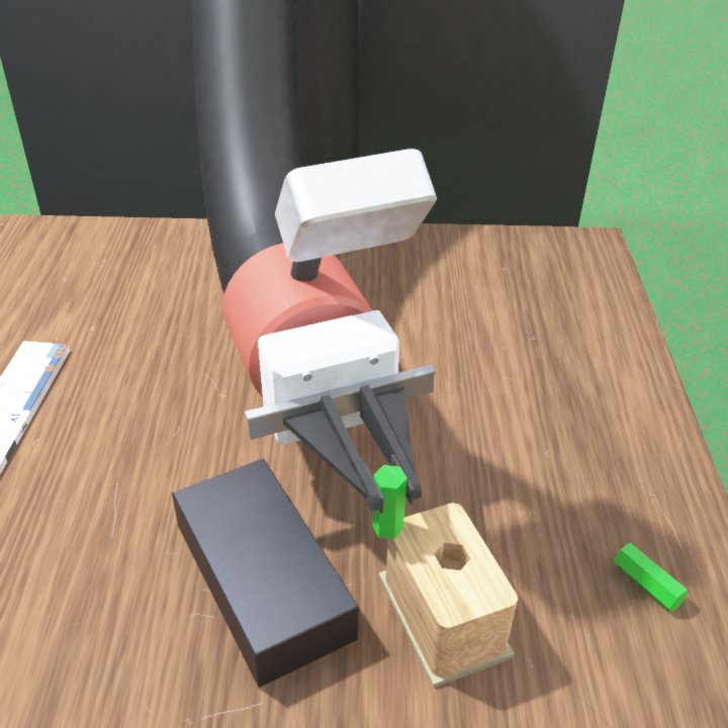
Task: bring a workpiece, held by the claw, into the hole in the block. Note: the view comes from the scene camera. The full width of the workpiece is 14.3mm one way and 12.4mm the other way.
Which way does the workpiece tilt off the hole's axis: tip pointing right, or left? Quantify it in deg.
0°

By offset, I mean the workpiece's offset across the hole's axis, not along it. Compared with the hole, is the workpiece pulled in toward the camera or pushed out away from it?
Pushed out

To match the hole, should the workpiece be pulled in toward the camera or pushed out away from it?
Pulled in
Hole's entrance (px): [452, 556]
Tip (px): [387, 527]
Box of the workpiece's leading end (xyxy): [373, 516, 402, 538]
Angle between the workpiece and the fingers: 90°
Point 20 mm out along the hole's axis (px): [456, 527]
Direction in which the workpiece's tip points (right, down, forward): [-0.01, 0.76, 0.65]

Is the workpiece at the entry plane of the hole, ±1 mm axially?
Yes
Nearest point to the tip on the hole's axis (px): [452, 555]
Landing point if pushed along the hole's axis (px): [387, 528]
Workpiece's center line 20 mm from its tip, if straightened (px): [389, 499]
